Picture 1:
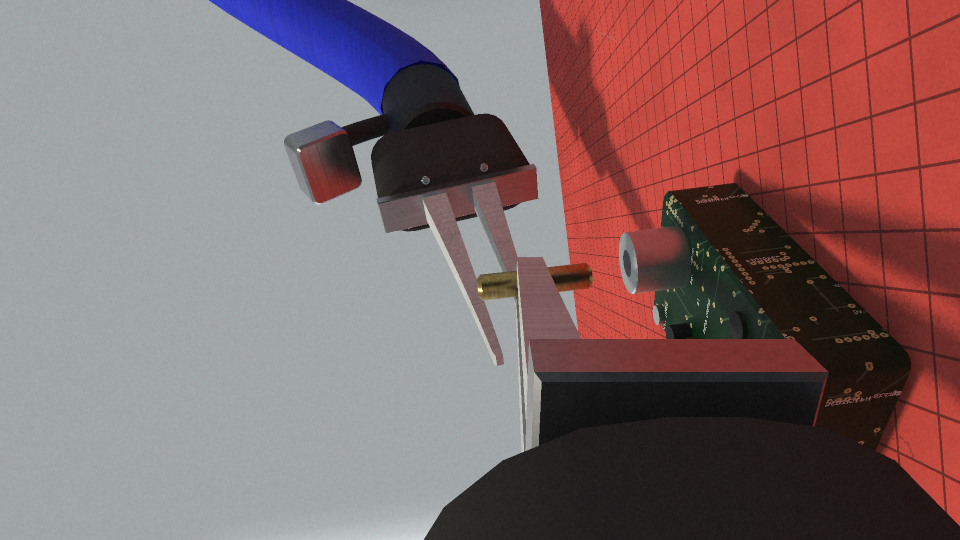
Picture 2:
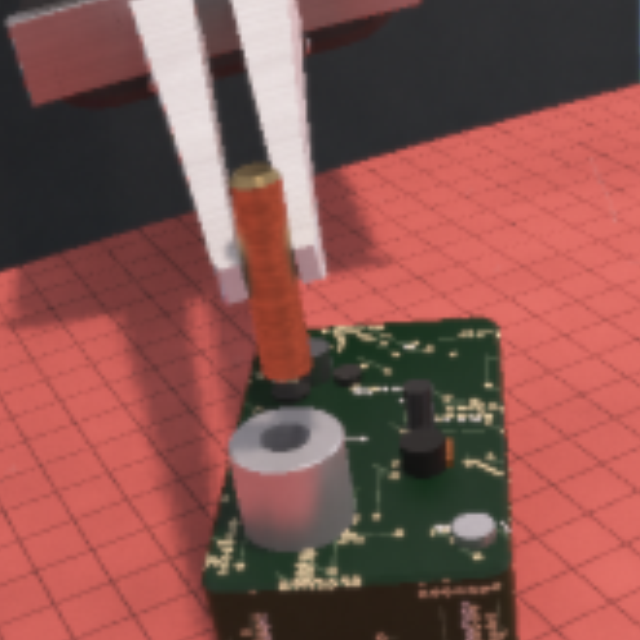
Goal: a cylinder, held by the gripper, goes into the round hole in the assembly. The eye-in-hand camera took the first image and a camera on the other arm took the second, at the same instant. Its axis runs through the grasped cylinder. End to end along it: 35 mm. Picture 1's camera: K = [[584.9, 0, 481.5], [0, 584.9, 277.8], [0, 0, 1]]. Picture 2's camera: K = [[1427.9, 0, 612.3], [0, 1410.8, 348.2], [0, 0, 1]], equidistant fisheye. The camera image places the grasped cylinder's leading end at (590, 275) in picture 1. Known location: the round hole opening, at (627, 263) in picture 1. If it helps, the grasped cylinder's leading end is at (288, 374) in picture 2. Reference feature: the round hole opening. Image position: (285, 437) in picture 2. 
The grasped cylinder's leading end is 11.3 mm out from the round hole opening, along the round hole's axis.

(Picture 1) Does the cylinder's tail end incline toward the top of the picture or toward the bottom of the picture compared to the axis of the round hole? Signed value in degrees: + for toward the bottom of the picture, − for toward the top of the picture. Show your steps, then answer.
Tip at (590, 275)
30 mm back along its center line: (492, 286)
If it were straight, that would be at (492, 287)
The difference has a component of 1.5 px toward the top of the picture
At about 3.3 px/mm, that's 1.5 / 3.3 = 0.5 mm
Its tail end leans asin(0.5 / 30) = 1° that way, so its tip points toward the bottom of the picture
Answer: -1
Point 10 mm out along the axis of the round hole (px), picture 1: (594, 267)
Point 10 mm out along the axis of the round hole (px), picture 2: (275, 384)
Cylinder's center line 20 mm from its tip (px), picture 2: (268, 259)
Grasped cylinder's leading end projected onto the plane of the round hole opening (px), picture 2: (298, 434)
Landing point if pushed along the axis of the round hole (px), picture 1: (627, 270)
